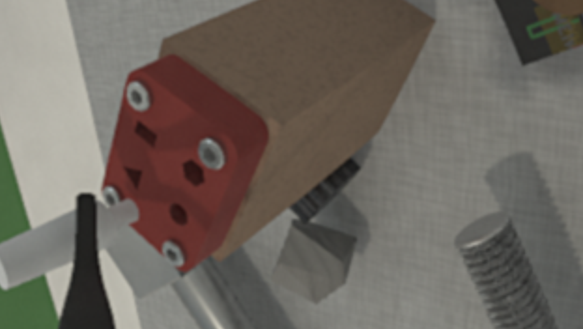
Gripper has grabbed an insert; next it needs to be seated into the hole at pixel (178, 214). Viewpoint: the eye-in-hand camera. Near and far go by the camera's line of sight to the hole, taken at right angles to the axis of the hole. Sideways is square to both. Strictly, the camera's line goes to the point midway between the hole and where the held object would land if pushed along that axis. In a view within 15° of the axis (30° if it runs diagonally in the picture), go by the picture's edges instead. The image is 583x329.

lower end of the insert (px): (132, 209)
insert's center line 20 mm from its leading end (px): (60, 241)
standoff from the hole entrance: 5.8 mm
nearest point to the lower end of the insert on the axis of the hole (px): (162, 225)
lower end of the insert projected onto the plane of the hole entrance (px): (148, 199)
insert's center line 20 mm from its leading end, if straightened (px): (69, 248)
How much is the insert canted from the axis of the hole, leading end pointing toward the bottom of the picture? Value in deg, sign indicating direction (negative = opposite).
7
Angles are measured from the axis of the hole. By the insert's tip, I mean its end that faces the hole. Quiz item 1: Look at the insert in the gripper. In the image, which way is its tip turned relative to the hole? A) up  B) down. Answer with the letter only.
B
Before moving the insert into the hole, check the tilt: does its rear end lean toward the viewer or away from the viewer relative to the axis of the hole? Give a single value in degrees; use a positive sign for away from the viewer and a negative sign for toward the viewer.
6
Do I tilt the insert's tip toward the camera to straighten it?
No.
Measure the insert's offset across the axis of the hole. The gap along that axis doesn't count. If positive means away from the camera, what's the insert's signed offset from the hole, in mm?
+6.7 mm
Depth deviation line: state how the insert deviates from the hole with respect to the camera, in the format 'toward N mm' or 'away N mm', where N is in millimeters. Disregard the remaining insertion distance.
away 6.7 mm
